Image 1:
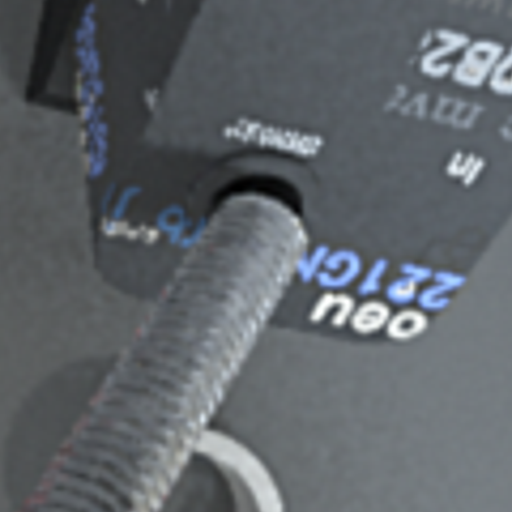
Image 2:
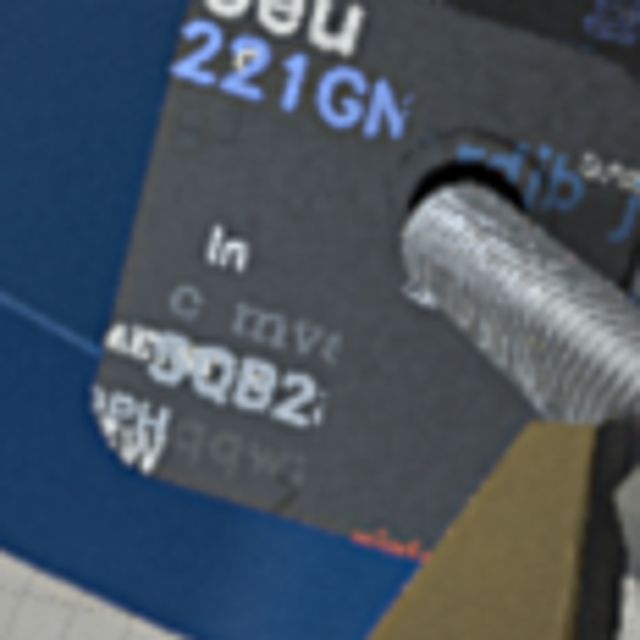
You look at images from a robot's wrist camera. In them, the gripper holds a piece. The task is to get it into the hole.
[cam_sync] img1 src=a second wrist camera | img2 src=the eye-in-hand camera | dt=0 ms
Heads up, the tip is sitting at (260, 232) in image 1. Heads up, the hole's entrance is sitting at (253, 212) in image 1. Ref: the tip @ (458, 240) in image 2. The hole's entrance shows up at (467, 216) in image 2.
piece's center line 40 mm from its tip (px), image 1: (124, 455)
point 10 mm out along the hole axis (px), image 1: (265, 265)
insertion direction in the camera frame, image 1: [-0.01, -0.71, 0.70]
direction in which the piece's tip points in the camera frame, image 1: [0.48, -0.63, 0.62]
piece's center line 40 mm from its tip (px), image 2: (616, 382)
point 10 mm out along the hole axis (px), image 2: (448, 245)
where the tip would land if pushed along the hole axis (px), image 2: (468, 225)
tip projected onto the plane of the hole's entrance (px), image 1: (254, 205)
